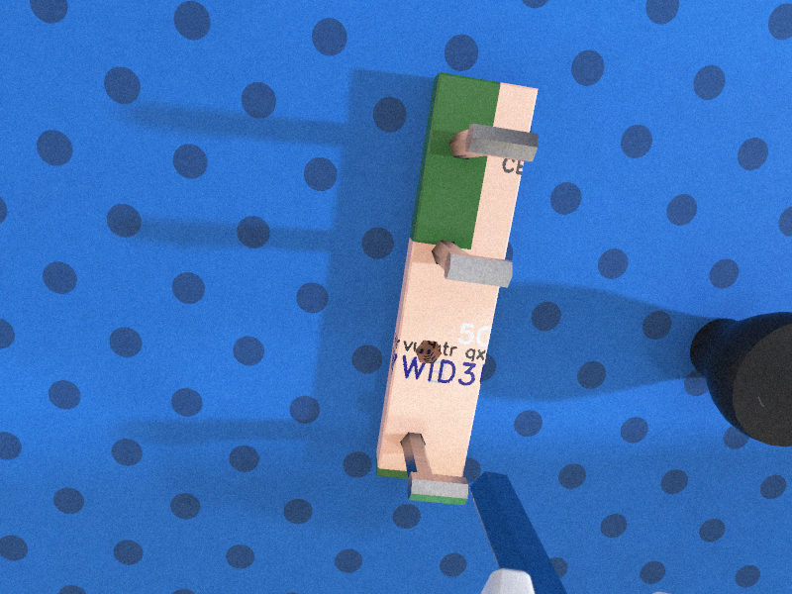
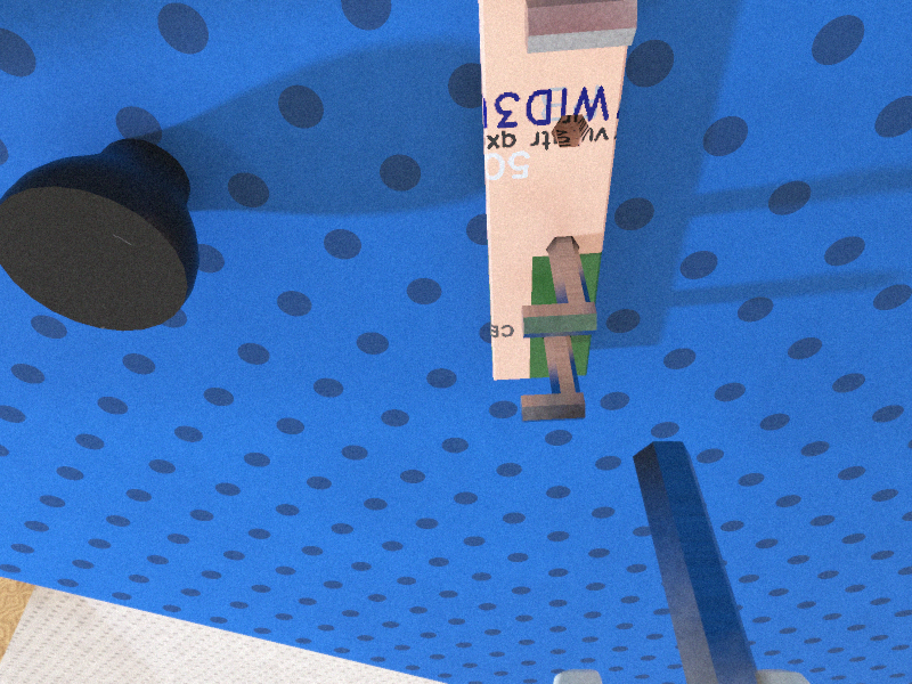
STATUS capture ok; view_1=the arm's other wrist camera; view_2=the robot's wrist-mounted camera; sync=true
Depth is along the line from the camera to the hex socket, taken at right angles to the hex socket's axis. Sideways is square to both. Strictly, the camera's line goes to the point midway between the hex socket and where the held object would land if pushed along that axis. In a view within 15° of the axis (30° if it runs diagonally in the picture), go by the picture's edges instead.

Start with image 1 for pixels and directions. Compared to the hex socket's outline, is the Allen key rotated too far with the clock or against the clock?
with

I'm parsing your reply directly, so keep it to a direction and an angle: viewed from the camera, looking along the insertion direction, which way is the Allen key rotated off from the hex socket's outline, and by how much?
clockwise 4.4°

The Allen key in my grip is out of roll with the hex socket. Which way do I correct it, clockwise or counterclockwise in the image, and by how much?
Counterclockwise, by 4.4°.

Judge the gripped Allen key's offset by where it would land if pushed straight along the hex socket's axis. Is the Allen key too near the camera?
Yes

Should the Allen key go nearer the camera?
No

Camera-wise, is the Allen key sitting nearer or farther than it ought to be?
nearer
